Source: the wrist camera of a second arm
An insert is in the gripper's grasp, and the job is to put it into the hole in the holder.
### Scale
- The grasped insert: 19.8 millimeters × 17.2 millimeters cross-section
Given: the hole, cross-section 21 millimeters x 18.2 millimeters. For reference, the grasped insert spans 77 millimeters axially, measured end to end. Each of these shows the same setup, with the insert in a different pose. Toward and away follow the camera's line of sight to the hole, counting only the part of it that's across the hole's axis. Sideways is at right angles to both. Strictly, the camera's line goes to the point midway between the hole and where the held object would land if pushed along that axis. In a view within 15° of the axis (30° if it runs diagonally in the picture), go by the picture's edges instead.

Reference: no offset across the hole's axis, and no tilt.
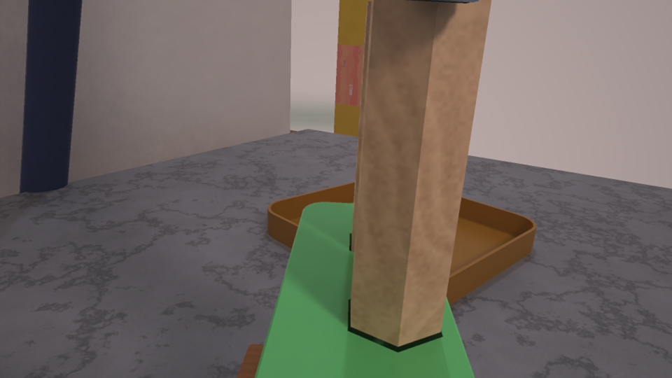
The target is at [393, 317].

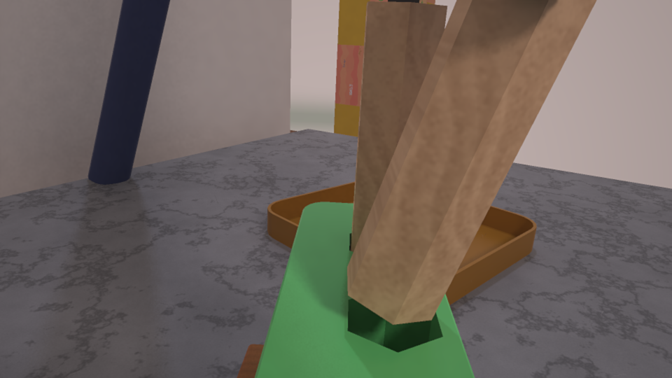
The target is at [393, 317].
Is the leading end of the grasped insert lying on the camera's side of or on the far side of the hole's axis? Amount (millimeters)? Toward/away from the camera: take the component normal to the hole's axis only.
1.2 mm to the far side

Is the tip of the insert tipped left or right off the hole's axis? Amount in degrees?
16.4° left

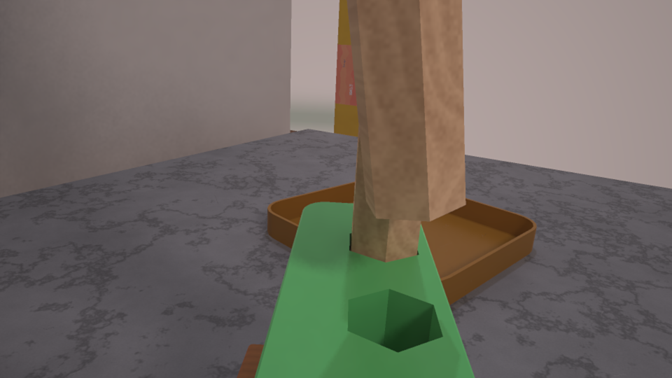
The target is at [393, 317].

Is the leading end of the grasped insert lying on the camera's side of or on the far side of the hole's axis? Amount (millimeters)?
5.9 mm to the far side

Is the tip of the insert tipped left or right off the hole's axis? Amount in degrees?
9.2° right

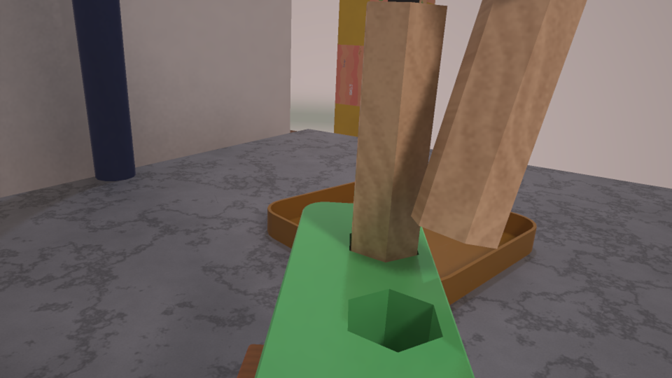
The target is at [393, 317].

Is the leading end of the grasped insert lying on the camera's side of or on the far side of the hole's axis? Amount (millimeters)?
15.3 mm to the far side

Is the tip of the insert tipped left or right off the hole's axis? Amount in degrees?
10.8° left

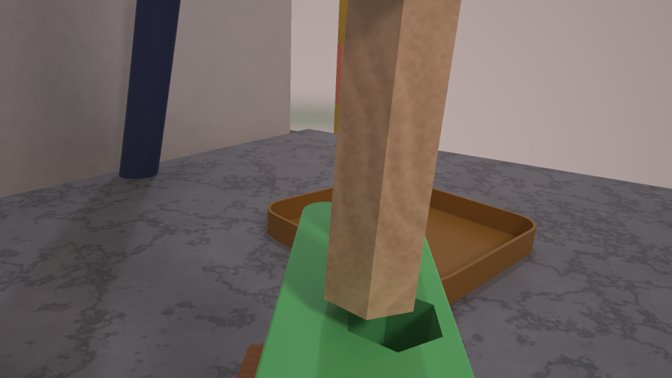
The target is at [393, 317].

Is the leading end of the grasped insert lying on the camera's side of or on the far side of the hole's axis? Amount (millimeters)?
1.1 mm to the far side

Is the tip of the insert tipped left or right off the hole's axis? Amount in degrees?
1.5° left

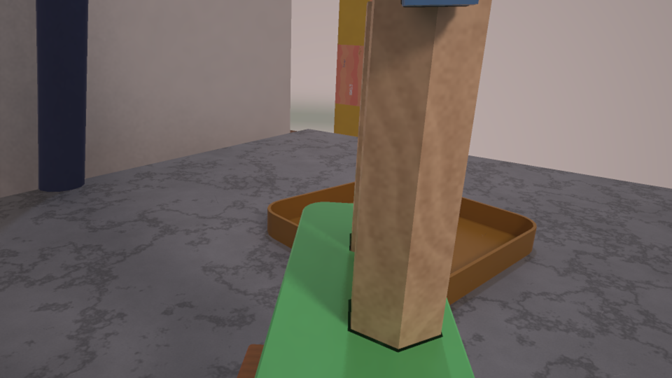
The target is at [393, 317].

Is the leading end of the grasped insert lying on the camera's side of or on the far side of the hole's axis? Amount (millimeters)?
0.1 mm to the far side

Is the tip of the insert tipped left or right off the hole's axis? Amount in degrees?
0.0°

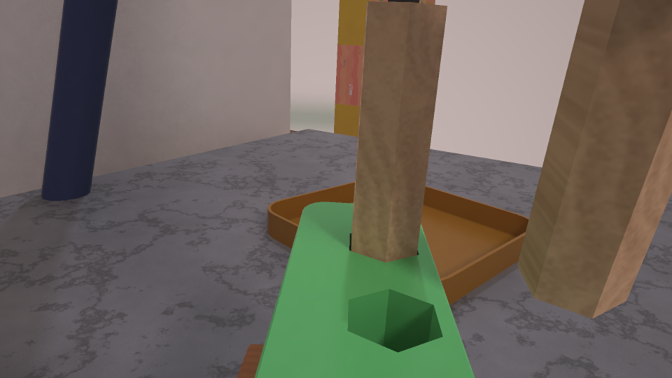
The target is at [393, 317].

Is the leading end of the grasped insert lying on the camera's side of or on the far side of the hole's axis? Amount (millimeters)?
13.7 mm to the far side

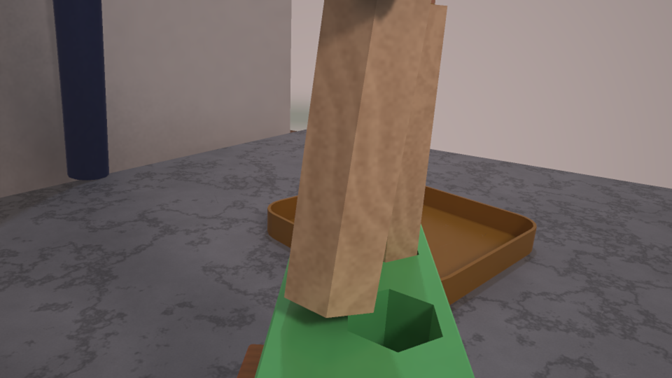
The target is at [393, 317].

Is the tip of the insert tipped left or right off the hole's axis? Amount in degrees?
5.1° left
